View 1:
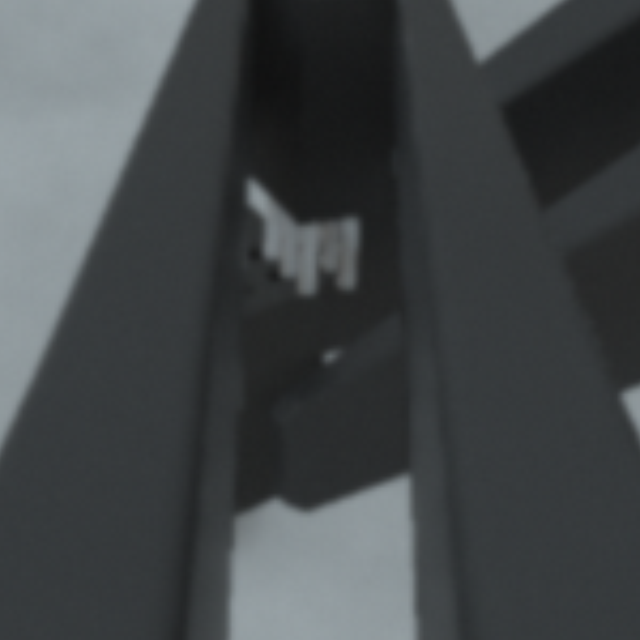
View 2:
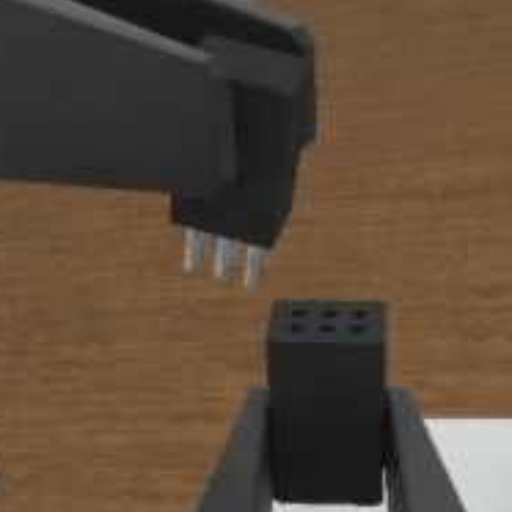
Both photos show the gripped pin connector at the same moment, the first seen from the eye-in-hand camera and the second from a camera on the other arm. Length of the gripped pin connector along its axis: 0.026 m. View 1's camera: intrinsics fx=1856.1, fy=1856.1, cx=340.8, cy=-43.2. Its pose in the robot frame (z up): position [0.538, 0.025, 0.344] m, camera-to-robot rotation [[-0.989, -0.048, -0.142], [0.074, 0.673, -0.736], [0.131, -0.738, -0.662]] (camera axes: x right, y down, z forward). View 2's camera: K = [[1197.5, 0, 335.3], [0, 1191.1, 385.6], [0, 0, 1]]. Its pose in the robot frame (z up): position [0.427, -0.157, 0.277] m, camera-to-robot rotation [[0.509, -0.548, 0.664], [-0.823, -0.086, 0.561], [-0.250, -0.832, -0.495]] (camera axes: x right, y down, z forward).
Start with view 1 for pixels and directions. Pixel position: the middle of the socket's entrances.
(239, 259)
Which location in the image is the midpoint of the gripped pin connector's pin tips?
(309, 269)
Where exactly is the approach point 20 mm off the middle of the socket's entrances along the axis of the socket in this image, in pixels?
(233, 69)
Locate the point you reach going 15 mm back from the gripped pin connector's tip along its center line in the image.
(319, 97)
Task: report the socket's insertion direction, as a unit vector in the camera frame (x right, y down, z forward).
[-0.01, 0.87, 0.50]
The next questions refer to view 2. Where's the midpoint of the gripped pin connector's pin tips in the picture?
(225, 266)
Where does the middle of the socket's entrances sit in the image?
(327, 320)
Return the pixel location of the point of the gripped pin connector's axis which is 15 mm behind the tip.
(238, 153)
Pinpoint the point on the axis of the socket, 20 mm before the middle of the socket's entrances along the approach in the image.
(325, 157)
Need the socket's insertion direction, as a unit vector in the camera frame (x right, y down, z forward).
[0.01, 0.85, 0.53]
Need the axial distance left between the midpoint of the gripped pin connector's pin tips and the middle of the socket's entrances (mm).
6.8
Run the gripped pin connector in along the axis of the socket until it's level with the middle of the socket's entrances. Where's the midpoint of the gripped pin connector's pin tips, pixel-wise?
(228, 318)
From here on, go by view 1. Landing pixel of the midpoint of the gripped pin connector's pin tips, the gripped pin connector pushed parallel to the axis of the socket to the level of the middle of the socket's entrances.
(309, 333)
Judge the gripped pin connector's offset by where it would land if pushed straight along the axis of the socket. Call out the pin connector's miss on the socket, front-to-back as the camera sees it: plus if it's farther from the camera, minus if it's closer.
-9.9 mm
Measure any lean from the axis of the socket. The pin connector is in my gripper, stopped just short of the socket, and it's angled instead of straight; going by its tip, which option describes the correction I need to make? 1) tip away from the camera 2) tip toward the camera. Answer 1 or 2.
1
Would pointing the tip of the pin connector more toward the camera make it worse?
Yes
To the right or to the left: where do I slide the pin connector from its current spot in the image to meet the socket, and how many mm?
To the left, 5.9 mm
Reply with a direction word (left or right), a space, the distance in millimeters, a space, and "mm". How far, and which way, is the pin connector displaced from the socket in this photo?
right 5.9 mm
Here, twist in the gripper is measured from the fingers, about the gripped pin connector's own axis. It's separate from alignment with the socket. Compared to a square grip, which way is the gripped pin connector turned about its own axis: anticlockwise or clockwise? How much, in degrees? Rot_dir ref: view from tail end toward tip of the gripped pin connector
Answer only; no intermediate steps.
24° anticlockwise
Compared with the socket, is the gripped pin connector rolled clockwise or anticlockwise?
Clockwise
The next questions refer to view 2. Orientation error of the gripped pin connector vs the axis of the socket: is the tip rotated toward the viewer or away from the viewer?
Away
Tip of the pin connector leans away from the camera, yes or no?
Yes
